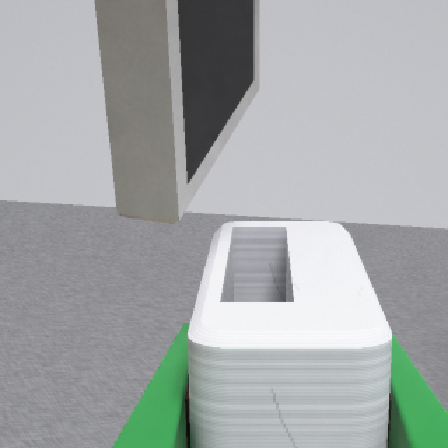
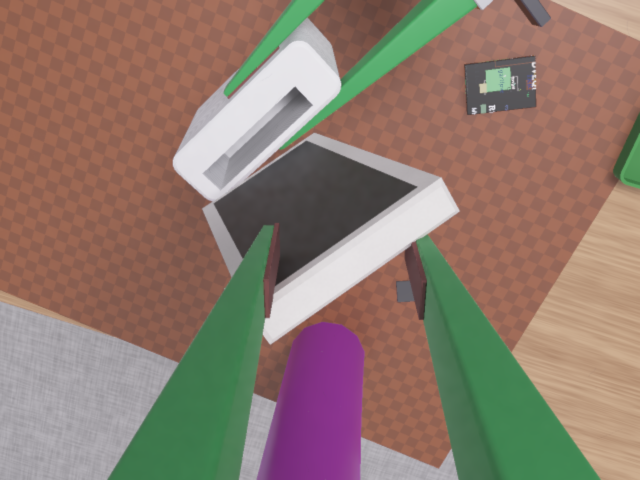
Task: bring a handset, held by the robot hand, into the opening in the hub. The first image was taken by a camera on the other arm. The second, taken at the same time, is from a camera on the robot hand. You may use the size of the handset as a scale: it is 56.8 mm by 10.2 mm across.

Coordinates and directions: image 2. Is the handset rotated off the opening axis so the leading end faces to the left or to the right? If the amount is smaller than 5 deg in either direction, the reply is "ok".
Left
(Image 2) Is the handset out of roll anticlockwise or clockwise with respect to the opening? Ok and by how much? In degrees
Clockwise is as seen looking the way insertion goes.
Clockwise, 12 deg
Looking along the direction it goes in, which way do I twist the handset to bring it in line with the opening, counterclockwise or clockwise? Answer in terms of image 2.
Twist it 12° counterclockwise.
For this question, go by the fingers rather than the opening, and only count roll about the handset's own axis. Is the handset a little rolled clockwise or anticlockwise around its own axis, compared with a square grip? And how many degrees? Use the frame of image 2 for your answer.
Anticlockwise, 32 deg
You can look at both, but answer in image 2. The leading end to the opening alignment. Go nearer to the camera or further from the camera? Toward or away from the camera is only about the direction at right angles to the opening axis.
Nearer
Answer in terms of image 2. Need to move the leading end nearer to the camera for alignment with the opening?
Yes
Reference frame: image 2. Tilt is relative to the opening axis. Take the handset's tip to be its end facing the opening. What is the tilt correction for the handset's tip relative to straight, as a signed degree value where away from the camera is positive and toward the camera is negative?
-15°
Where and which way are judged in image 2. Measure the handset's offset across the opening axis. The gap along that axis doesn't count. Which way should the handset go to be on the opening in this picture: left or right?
left
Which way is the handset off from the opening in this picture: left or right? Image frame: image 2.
right
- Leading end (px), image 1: (198, 149)
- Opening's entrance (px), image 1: (258, 258)
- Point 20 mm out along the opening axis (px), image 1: (258, 148)
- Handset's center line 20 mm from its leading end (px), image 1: (193, 39)
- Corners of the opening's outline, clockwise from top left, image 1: (232, 226), (286, 226), (294, 302), (219, 302)
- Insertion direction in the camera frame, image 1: [0.00, 0.95, 0.31]
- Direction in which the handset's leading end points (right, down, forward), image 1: [0.00, 0.80, 0.59]
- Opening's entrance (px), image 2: (256, 140)
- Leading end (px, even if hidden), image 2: (264, 179)
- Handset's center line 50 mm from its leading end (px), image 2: (289, 201)
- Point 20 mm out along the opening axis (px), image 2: (253, 155)
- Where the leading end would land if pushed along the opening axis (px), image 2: (266, 163)
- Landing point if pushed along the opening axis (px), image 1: (200, 252)
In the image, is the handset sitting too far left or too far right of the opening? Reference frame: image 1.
Left
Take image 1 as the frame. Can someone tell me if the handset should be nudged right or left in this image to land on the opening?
It should be nudged right.
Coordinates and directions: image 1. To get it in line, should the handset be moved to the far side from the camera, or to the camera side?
To the camera side, 5.0 mm.
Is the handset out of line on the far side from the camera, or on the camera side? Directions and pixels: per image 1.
On the far side from the camera, 5.0 mm.
